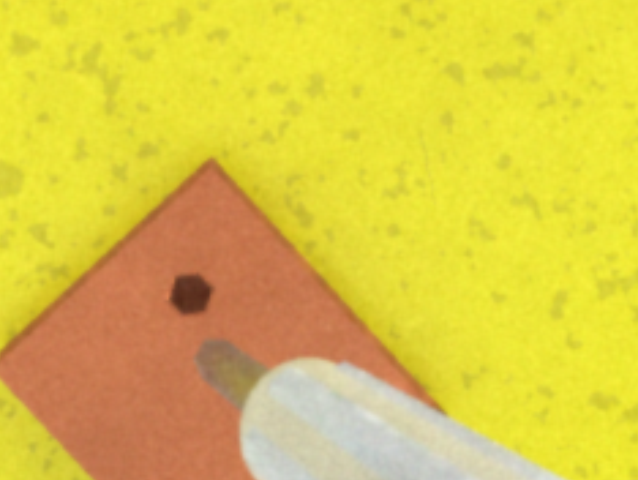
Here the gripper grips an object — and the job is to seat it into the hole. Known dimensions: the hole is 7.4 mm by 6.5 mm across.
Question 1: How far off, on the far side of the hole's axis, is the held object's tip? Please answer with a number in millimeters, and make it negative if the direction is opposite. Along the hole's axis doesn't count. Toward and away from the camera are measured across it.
4.8

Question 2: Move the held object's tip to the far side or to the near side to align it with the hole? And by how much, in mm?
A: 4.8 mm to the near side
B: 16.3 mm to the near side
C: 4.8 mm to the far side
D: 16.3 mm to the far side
A

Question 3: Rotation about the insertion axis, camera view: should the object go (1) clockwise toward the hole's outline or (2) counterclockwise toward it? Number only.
2

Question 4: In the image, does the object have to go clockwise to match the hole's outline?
No.

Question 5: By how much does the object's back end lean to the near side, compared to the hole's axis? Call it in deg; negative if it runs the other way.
11

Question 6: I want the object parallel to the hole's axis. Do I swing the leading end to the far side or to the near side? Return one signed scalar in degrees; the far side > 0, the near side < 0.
-11
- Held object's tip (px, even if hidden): [213, 358]
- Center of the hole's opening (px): [190, 295]
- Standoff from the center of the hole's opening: 17.8 mm
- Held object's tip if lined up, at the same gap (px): [188, 327]
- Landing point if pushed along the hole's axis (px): [213, 324]
